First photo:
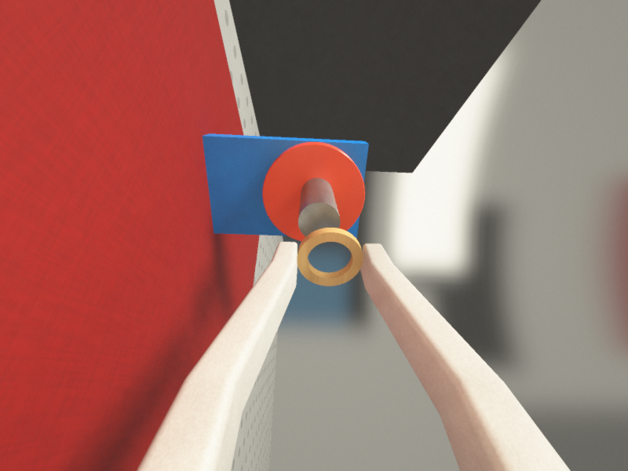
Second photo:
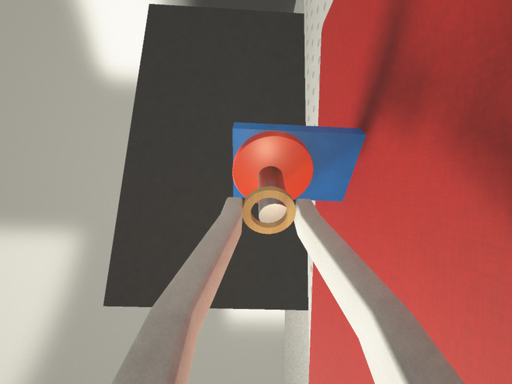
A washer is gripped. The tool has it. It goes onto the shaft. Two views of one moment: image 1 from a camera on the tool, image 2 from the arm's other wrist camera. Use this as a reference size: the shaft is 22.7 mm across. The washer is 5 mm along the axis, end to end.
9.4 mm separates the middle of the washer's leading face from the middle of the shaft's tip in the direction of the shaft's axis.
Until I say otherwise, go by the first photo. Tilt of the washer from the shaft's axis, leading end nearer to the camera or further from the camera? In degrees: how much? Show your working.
If it were straight, the washer would be seen about 30° from end-on
It's seen about 35° from end-on
Its tail end leans 35 - 30 = 5° further from the camera, so its leading end points nearer to the camera
Answer: nearer, 5°

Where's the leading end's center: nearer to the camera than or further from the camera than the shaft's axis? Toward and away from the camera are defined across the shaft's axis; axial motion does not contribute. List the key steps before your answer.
The first photo: leading end at [329, 255], shaft at [319, 222]
The second photo: leading end at [268, 208], shaft at [274, 216]
Let g be the gap along the axis, d the offset away from the first photo's camera, and s the offset to the right in the first photo
s ≈ 3.5 mm
In the first photo it looks 17.7 mm out along the axis: 0.39 g + 0.92 d - 0.03 s = 17.7
In the second photo it looks -5.1 mm out along the axis: 0.67 g - 0.74 d - 0.01 s = -5.1
Solving: g = 9.4 mm, d = 15.4 mm
Answer: further
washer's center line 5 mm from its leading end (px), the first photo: [330, 260]
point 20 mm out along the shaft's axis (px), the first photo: [320, 238]
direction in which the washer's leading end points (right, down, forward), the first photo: [-0.01, -0.51, 0.86]
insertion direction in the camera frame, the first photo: [-0.01, -0.43, 0.90]
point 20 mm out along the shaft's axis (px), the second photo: [276, 236]
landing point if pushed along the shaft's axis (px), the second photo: [267, 199]
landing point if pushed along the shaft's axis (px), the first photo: [328, 246]
